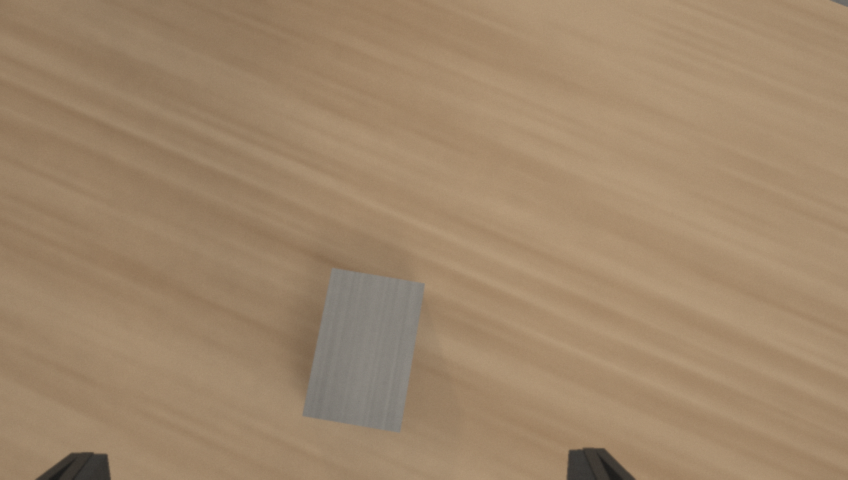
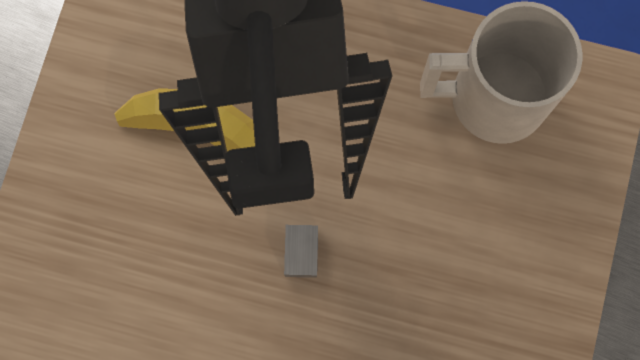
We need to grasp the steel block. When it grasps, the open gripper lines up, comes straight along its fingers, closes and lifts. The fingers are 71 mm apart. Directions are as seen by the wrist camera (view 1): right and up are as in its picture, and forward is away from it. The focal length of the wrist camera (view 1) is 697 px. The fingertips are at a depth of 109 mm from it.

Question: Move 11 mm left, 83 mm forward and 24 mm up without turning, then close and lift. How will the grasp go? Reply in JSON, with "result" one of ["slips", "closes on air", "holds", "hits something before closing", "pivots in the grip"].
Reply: {"result": "holds"}

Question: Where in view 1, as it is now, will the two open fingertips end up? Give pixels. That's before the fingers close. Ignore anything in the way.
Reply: (208, 283) and (466, 282)

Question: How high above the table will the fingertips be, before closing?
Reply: 6 mm
